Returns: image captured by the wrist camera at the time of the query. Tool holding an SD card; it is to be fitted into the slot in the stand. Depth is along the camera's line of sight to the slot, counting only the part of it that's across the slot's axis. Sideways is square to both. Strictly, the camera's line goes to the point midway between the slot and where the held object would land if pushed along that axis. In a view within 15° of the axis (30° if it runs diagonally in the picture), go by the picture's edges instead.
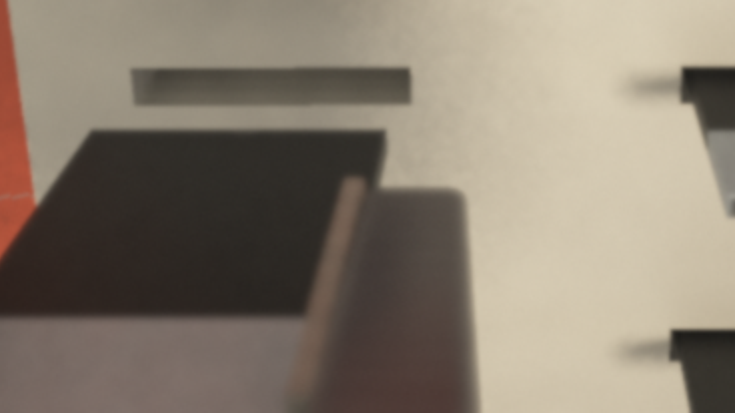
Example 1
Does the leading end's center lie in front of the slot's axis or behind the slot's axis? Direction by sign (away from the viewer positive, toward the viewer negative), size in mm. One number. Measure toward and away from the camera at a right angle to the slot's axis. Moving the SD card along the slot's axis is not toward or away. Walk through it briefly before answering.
Leading end at (240, 139), slot at (271, 86)
Gap along the axis ≈ 12.2 mm
Pushed straight in, it lands at (271, 68)
Its miss has a component of 17.1 px toward the viewer
Scale that way ≈ 9.73 px/mm
Offset = 17.1 / 9.73 = 1.8 mm
=> -1.8

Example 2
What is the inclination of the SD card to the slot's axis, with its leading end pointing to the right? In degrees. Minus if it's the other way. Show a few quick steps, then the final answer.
Leading end at (240, 139)
20 mm back along its center line: (164, 304)
If it were straight, that would be at (167, 305)
The difference has a component of 3.0 px to the left
At about 15.65 px/mm, that's 3.0 / 15.65 = 0.2 mm
Its tail end leans asin(0.2 / 20) = 1° that way, so its leading end points to the right
=> 1

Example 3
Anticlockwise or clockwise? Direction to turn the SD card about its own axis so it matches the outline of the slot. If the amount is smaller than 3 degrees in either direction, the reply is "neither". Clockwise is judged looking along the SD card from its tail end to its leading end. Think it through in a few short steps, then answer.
Across its leading end, its midline runs from (93, 139) to (387, 139)
Matched to the slot, that would run from (93, 139) to (387, 139)
So it's rolled about 0°
=> neither

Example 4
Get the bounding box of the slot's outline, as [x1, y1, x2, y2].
[130, 67, 412, 106]

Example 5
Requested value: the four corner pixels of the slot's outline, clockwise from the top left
(130, 68), (410, 67), (412, 105), (134, 106)

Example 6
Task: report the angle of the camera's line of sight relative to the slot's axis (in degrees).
31 degrees

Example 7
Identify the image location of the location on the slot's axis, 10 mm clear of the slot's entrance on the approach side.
(247, 145)

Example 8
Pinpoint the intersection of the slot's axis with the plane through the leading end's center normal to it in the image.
(240, 159)
